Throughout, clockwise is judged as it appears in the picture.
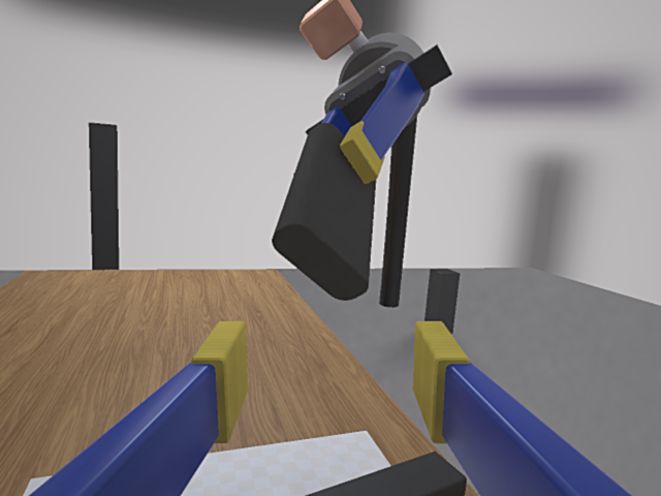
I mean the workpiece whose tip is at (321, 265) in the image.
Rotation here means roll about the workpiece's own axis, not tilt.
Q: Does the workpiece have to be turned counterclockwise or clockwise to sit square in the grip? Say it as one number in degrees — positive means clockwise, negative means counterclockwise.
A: 6
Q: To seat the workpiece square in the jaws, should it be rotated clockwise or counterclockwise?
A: clockwise
